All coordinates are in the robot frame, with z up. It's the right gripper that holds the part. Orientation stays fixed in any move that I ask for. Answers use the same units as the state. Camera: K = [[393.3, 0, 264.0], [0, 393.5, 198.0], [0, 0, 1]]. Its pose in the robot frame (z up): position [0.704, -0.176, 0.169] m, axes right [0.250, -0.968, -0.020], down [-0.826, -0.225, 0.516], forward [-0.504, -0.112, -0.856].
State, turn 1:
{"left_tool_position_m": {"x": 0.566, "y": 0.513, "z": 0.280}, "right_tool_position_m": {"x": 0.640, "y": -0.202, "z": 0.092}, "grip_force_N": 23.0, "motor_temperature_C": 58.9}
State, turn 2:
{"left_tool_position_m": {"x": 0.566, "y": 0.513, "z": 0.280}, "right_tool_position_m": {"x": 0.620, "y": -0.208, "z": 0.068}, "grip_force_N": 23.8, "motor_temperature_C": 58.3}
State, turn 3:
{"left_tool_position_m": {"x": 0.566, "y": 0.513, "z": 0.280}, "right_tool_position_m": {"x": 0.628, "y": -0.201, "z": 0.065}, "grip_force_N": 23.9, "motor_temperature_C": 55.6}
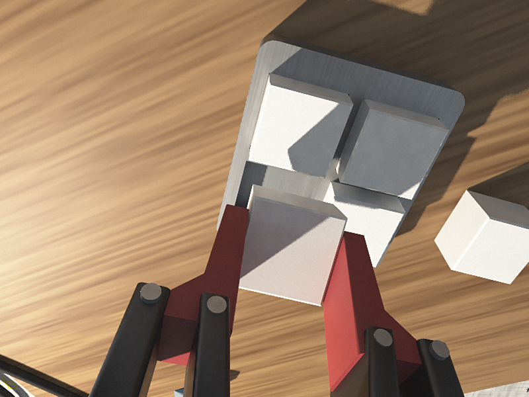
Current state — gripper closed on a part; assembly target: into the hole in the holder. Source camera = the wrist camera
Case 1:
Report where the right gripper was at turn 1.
{"x": 0.640, "y": -0.202, "z": 0.092}
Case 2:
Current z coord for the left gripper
0.280
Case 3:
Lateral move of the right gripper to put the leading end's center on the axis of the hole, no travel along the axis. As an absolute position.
{"x": 0.625, "y": -0.198, "z": 0.065}
